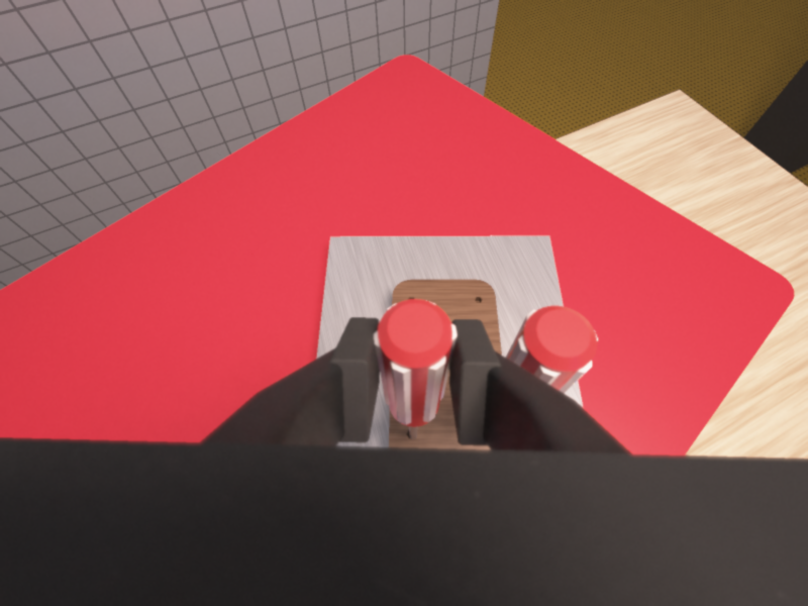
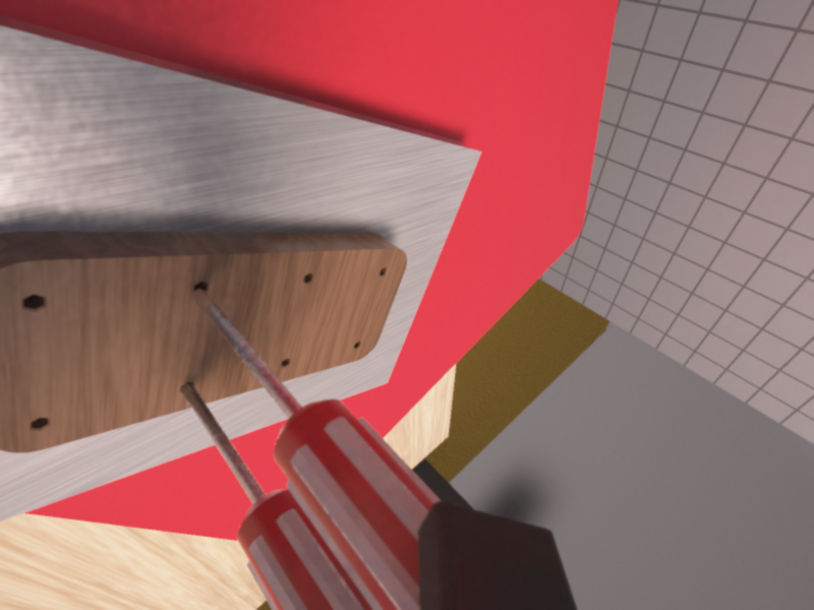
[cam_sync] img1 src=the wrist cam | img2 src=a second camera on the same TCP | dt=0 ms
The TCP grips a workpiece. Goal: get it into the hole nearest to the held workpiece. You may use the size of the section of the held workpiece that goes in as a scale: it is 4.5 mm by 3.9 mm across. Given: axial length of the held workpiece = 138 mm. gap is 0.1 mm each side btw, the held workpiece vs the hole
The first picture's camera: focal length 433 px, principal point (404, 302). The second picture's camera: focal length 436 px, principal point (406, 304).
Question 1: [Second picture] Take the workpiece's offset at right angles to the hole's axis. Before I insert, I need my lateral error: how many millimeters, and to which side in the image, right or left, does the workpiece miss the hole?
1.9 mm, left
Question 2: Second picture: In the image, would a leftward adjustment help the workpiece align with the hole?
No
